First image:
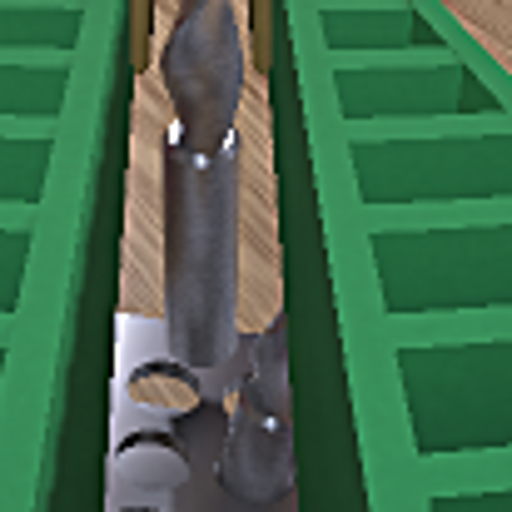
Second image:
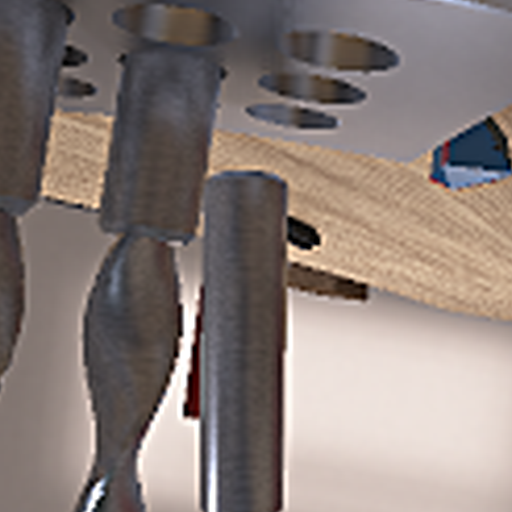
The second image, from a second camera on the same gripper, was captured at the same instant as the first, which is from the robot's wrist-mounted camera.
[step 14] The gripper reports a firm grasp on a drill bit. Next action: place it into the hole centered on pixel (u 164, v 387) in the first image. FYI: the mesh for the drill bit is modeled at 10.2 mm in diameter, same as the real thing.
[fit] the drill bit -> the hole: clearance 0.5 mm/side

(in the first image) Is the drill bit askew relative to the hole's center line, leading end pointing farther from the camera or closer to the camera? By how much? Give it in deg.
farther, 2 degrees
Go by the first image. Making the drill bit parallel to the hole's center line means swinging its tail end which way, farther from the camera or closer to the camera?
farther
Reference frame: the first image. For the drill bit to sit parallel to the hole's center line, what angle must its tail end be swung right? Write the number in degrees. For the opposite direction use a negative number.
8
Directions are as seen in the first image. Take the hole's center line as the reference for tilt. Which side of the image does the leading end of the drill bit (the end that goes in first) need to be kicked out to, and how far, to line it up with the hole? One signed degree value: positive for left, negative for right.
8°
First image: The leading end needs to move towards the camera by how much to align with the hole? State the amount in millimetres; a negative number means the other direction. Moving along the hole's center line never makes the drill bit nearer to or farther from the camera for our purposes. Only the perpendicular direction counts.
3.0
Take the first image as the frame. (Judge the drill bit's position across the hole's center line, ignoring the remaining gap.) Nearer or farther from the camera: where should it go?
nearer
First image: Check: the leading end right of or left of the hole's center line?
right
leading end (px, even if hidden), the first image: x=201, y=346
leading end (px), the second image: x=245, y=176
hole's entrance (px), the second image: x=293, y=117
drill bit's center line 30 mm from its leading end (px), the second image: x=242, y=422
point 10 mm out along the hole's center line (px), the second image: x=280, y=197
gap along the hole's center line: 7.7 mm
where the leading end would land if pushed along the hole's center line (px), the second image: x=255, y=116
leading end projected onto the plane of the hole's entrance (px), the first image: x=194, y=378
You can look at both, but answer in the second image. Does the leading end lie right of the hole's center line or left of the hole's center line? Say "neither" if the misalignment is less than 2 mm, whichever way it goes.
left
